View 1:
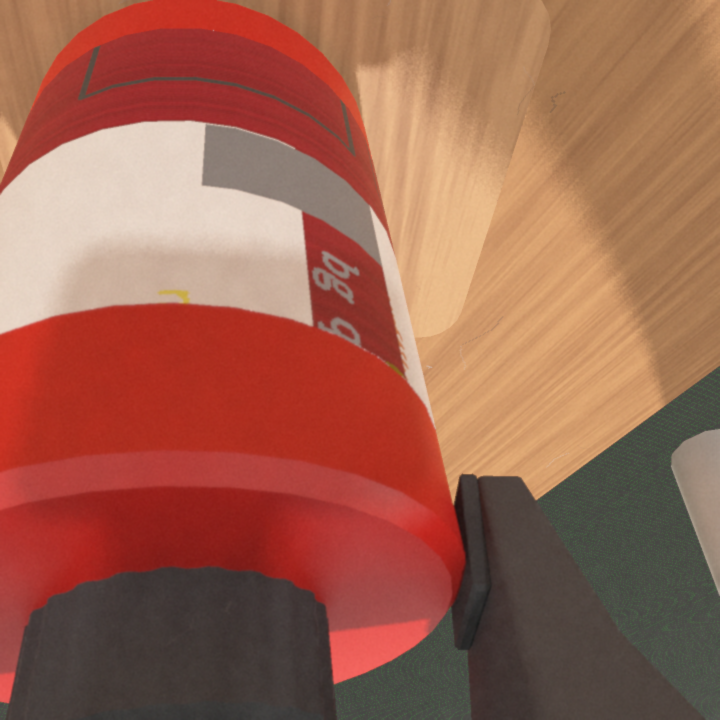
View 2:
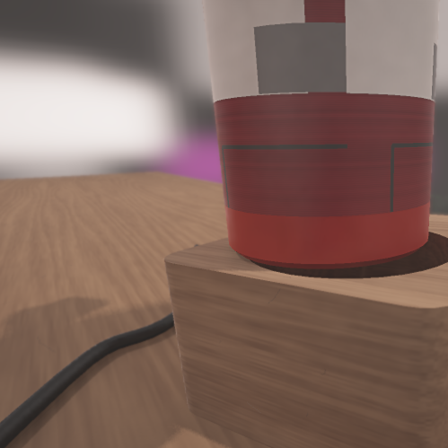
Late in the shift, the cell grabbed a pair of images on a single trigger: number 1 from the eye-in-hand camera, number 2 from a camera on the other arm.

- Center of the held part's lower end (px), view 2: [330, 240]
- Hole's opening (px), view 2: [352, 244]
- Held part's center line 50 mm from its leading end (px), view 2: [325, 77]
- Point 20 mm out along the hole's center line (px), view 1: [205, 257]
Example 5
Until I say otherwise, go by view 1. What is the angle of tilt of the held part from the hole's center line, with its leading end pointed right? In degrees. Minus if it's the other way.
0
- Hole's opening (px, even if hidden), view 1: [208, 197]
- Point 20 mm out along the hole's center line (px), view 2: [351, 182]
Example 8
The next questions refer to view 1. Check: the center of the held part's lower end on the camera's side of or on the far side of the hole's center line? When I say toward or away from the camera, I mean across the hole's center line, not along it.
Camera's side
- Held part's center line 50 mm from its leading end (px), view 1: [199, 340]
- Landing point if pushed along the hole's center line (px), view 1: [208, 160]
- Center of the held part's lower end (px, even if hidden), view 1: [208, 162]
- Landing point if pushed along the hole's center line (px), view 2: [330, 241]
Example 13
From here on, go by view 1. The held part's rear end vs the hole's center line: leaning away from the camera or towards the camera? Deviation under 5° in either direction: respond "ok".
ok
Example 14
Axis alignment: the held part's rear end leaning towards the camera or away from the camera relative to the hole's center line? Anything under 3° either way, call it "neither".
neither
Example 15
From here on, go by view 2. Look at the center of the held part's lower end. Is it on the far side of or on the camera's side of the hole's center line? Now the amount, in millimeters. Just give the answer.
Far side, 4.8 mm
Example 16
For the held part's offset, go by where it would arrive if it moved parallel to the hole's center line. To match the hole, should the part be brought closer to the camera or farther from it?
Closer
